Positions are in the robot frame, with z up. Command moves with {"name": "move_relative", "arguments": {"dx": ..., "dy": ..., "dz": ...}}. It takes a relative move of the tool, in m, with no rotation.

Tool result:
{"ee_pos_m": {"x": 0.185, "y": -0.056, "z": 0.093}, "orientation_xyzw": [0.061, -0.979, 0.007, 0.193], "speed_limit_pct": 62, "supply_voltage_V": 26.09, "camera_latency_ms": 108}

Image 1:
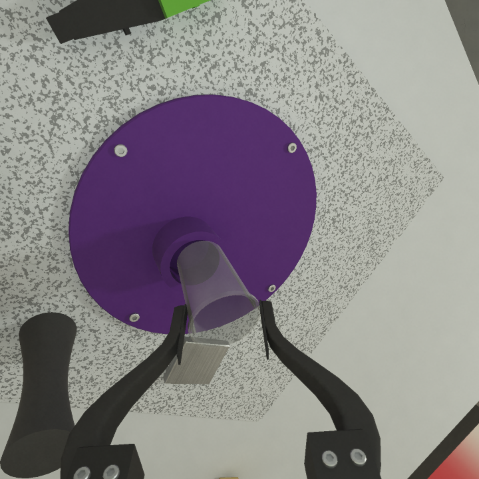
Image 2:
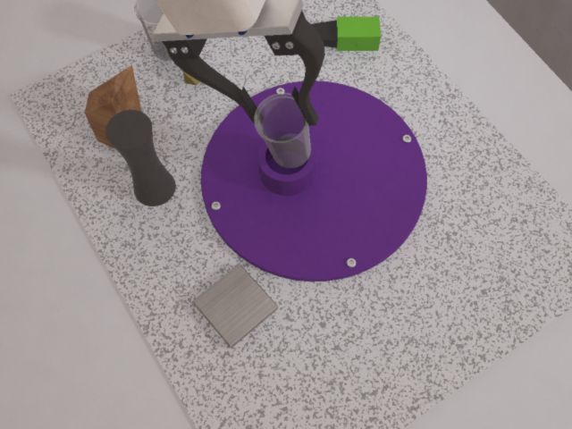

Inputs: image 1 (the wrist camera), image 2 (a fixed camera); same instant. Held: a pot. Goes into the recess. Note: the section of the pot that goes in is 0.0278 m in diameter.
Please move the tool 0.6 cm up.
{"name": "move_relative", "arguments": {"dx": 0.000, "dy": 0.000, "dz": 0.006}}
